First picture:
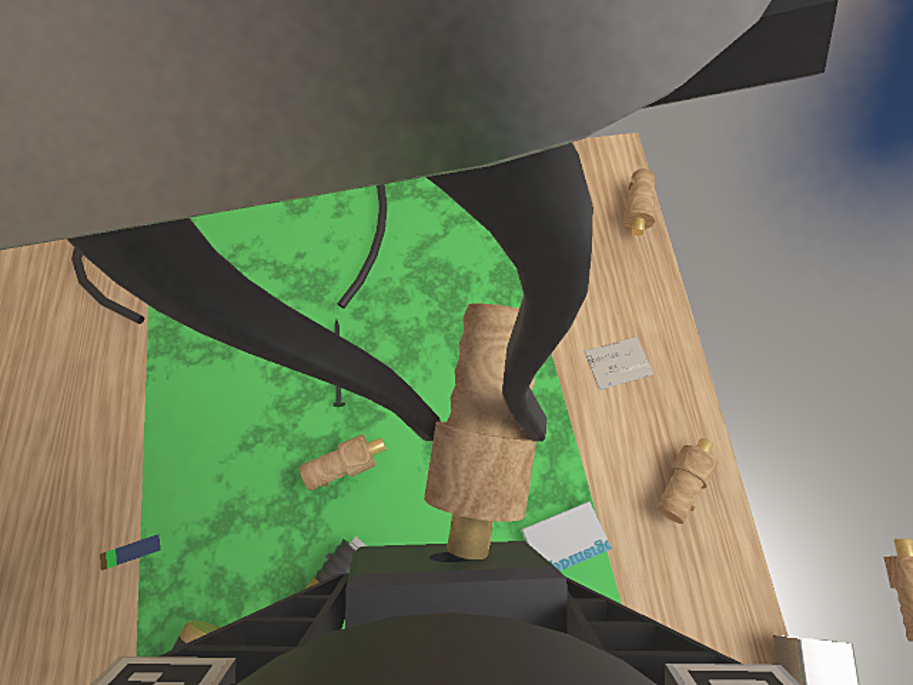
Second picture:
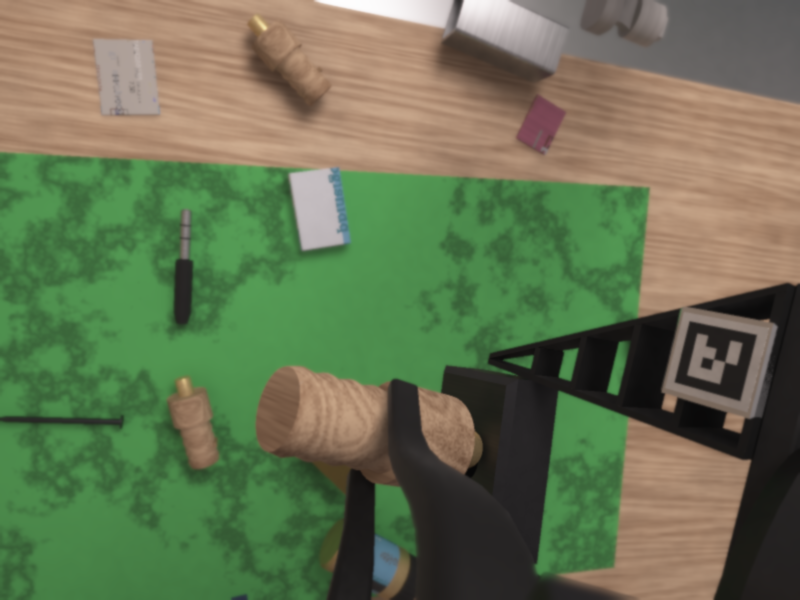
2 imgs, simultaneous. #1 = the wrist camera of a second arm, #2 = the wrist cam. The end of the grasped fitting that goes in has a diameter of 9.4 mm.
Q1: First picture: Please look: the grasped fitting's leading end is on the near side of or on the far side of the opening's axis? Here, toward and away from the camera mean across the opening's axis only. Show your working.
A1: The first picture: leading end at (467, 552), opening at (451, 557)
The second picture: leading end at (469, 449), opening at (465, 459)
Let g be the gap along the axis, d the offset away from the first picture's camera, and s the offset to the right in the first picture
s ≈ 3.6 mm
In the first picture it looks 0.9 mm out along the axis: 0.97 g + 0.22 d = 0.9
In the second picture it looks -1.0 mm out along the axis: 0.78 g + 0.58 d - 0.22 s = -1.0
Solving: g = 1.5 mm, d = -2.3 mm
Final answer: Near side
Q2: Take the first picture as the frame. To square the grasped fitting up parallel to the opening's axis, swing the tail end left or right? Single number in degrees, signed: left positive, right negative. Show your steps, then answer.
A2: Leading end at (467, 552)
50 mm back along its center line: (501, 333)
If it were straight, that would be at (465, 332)
The difference has a component of 34.6 px right
At about 4.28 px/mm, that's 34.6 / 4.28 = 8.1 mm
Its tail end leans asin(8.1 / 50) = 9° that way, so its leading end points left
Final answer: +9
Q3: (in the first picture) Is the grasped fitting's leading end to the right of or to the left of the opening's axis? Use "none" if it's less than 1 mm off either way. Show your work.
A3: Leading end at (467, 552), opening at (451, 557)
Gap along the axis ≈ 1.5 mm
Pushed straight in, it lands at (467, 559)
Its miss has a component of 15.9 px right
Scale that way ≈ 4.41 px/mm
Offset = 15.9 / 4.41 = 3.6 mm
Final answer: Right
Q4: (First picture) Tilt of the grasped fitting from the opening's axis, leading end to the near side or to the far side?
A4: Far side
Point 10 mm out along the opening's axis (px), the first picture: (451, 511)
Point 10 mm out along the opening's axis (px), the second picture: (433, 458)
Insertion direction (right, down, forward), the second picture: [0.84, 0.14, 0.52]
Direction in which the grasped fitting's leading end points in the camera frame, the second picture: [0.76, 0.29, 0.59]
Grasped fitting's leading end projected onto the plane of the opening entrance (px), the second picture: (474, 449)
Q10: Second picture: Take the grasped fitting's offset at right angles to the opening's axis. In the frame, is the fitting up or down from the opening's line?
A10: It's up from the line in the frame.
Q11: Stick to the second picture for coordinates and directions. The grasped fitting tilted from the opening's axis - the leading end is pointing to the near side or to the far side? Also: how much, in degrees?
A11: 7 degrees to the far side
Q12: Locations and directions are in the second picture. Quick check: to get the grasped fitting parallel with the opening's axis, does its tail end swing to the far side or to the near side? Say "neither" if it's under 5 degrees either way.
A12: Far side
